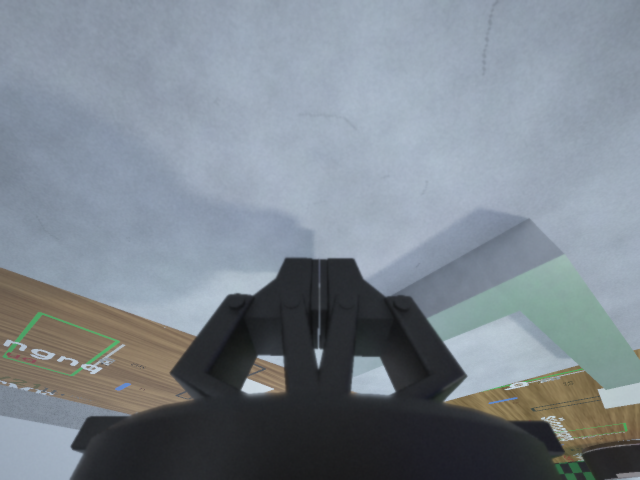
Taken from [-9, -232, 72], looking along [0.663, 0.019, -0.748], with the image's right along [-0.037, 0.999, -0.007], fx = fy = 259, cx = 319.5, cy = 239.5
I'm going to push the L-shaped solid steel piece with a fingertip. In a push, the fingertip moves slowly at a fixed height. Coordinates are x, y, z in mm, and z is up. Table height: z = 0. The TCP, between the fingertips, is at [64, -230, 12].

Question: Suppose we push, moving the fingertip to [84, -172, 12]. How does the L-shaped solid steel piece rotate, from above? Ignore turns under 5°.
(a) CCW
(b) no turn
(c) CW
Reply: b

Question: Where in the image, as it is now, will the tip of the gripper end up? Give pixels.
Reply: [455, 315]

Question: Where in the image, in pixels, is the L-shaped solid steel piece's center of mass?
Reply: [511, 324]

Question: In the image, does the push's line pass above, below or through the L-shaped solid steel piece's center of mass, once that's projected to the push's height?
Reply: Through it

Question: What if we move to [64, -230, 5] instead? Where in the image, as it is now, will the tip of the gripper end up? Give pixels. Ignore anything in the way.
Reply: [319, 266]

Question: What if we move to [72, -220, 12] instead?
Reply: [343, 294]

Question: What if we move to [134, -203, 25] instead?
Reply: [367, 391]
